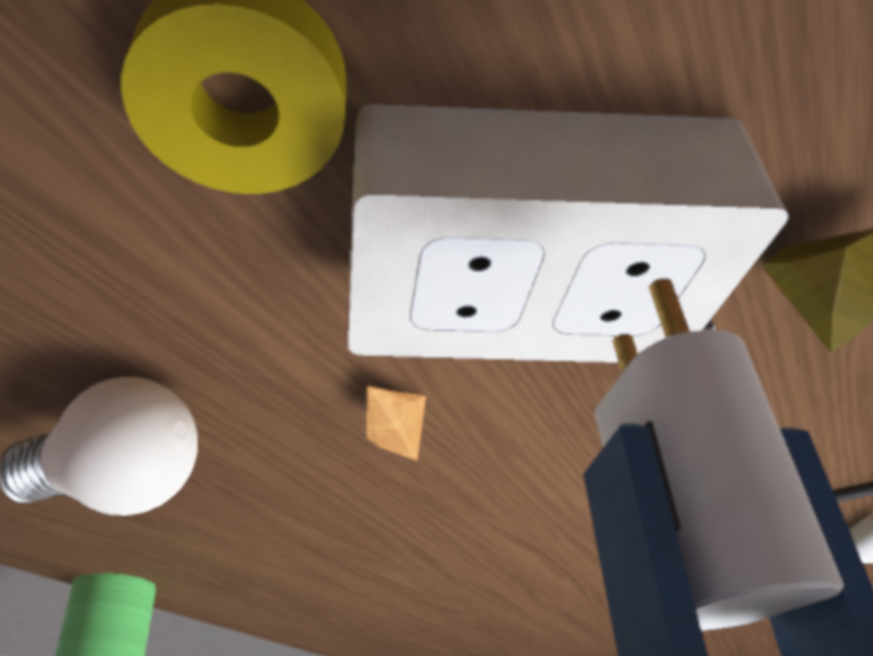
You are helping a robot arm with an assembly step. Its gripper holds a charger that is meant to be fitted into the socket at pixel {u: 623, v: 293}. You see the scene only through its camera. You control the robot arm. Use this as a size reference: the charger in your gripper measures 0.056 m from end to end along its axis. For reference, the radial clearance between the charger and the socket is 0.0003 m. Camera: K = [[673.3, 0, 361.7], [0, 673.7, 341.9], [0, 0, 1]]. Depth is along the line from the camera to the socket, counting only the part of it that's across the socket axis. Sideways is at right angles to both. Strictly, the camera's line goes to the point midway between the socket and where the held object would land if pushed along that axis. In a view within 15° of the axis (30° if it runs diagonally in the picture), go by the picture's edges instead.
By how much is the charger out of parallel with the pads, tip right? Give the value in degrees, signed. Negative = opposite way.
-4
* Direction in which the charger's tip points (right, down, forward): [-0.05, -0.85, 0.52]
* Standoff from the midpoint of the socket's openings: 26.7 mm
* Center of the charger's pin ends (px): (639, 311)
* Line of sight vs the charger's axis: 60°
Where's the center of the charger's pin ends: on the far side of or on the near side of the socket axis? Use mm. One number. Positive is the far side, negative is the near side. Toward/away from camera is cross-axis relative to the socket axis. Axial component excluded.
-29.8
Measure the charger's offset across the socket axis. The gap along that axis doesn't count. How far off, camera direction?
29.8 mm too close to the camera.
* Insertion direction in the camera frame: [0.01, -0.82, 0.57]
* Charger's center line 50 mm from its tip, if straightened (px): (712, 565)
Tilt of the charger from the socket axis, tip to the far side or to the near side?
Near side
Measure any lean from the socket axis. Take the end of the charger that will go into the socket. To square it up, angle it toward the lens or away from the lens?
Away from the lens
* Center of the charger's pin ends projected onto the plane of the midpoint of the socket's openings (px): (612, 215)
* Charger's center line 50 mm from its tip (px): (723, 569)
